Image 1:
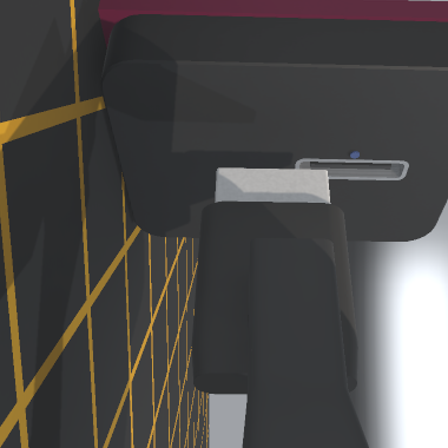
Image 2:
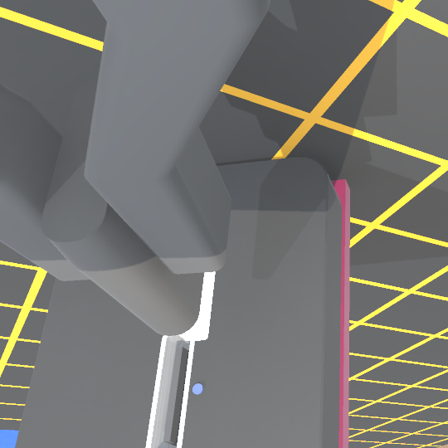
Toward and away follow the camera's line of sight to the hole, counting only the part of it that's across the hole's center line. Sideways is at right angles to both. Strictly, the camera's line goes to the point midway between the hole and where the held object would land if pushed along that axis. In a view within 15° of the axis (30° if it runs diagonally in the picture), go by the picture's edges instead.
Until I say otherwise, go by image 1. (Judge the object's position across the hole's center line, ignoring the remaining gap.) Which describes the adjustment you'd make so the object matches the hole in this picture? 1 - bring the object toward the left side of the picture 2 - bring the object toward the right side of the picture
2
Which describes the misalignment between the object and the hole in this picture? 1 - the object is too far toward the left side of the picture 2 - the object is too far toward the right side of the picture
1
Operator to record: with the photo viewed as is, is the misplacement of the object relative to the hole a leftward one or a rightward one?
Leftward
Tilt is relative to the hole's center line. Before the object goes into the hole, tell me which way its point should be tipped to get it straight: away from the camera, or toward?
Toward
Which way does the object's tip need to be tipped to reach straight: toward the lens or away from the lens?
Toward the lens, by 5°.
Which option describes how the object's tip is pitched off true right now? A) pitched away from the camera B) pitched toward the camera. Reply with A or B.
A
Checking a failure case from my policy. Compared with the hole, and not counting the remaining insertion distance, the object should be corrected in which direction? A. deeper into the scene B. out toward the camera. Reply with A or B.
A
